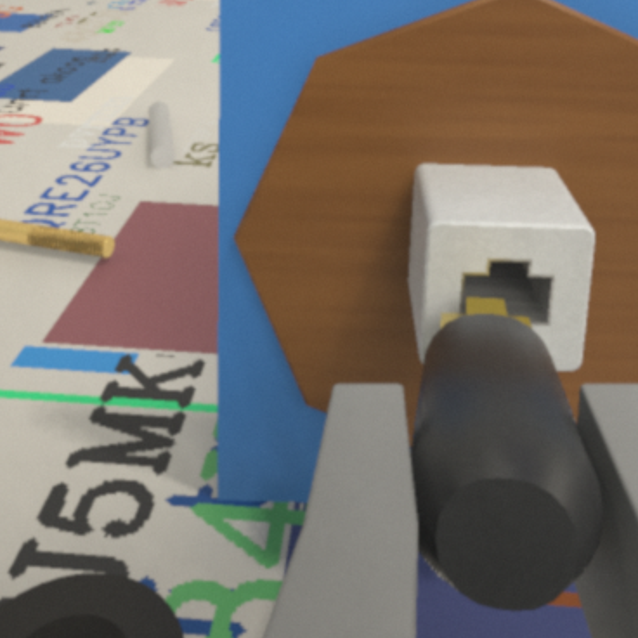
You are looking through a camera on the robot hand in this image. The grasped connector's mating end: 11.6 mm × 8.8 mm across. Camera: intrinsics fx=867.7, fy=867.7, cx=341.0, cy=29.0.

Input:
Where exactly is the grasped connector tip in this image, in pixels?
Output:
[484, 339]
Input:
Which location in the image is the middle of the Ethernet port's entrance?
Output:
[506, 298]
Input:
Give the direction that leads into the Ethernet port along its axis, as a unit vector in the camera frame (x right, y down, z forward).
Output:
[0.00, -0.22, 0.98]
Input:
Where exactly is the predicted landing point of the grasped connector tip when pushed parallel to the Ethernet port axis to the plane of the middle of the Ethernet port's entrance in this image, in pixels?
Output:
[480, 323]
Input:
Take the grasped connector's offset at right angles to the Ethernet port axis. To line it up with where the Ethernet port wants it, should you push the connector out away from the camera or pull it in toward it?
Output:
Pull in
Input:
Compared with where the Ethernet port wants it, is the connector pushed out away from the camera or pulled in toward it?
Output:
Pushed out
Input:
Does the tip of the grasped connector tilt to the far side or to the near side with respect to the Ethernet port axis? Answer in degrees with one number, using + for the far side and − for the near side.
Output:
19
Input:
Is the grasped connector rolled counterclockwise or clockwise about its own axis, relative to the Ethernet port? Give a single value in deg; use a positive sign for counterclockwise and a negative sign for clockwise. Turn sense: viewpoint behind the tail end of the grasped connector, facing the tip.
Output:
2
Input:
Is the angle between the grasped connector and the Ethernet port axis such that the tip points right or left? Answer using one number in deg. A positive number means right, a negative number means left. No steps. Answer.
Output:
2
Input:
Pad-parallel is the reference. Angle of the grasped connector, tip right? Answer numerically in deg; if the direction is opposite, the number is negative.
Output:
8
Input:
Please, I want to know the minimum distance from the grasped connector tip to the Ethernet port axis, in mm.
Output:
5
